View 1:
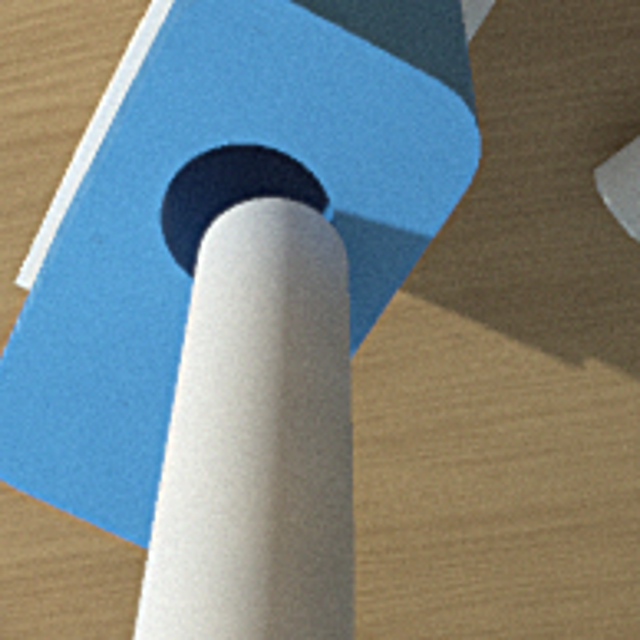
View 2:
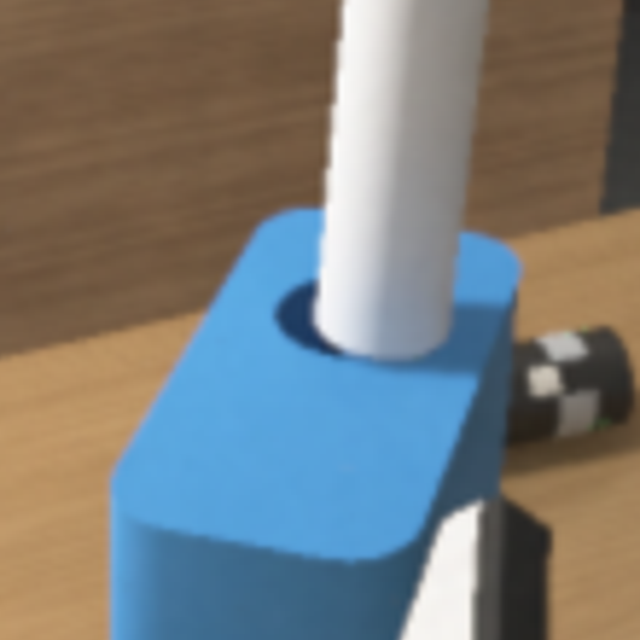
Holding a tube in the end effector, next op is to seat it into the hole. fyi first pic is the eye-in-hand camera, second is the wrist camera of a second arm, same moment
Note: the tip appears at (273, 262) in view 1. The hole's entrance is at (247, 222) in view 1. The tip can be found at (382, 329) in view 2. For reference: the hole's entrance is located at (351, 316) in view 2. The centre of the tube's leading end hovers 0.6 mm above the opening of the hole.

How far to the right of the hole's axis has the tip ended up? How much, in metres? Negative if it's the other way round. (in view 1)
0.0039
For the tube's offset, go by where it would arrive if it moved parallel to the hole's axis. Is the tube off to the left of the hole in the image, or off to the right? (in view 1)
It's off to the right.
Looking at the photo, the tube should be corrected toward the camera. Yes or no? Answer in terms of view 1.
Yes
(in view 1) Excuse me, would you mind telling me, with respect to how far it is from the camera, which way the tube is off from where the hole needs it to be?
Too far from the camera
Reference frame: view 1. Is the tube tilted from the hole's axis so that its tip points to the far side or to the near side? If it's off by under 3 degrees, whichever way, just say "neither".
neither
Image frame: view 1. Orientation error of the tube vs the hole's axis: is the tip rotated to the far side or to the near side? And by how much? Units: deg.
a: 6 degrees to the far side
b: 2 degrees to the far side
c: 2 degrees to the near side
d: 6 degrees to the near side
b
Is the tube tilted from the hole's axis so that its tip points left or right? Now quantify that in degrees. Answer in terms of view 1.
2 degrees left
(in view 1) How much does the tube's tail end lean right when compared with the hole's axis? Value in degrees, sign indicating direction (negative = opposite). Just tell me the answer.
2
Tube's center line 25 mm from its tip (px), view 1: (266, 367)
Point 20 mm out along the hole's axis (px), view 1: (230, 305)
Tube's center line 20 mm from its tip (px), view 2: (396, 197)
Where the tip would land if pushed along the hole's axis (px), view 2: (382, 333)
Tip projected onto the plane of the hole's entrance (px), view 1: (273, 260)
